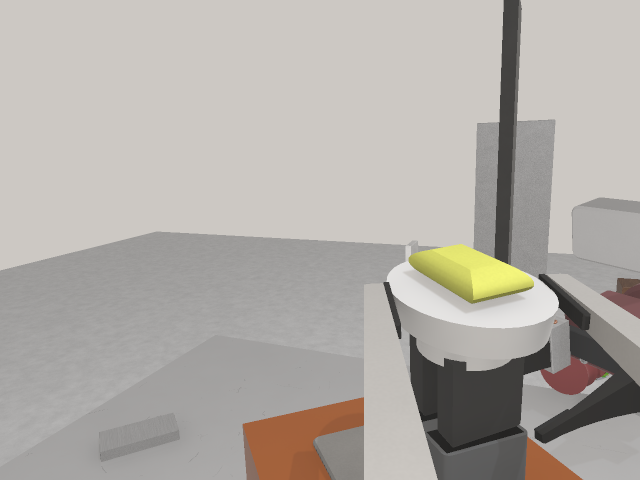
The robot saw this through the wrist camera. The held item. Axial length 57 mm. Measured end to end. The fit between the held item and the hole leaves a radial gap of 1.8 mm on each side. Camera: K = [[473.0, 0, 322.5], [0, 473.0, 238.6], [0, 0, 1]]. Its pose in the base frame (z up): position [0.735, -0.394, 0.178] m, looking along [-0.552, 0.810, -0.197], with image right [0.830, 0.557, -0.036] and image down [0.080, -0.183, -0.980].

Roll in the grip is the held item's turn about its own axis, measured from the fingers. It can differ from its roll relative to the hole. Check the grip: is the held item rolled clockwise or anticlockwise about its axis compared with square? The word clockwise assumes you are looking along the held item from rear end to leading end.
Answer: Anticlockwise
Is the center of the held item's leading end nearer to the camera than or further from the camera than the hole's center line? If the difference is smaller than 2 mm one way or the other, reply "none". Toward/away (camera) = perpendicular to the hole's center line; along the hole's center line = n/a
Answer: none
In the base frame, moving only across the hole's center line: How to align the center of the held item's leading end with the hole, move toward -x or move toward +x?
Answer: -x
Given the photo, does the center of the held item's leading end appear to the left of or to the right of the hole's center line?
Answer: Right
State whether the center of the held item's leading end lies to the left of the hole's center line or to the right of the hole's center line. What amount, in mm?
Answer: Right, 1 mm
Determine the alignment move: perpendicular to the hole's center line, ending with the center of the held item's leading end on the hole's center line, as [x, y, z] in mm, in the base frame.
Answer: [-1.3, 0.3, 0.0]
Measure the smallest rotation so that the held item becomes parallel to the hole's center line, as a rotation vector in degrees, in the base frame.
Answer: [-6, -1, 0]
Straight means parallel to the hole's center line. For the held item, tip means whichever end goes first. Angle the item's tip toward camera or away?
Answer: toward
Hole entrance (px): (459,418)
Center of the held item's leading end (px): (462,413)
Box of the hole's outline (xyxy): [403, 391, 521, 451]
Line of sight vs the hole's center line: 59°
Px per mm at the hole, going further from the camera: 1.6
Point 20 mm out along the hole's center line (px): (460,363)
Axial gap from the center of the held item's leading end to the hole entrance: 2 mm
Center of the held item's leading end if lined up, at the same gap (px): (459,412)
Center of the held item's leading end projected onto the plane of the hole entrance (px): (462,419)
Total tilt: 6°
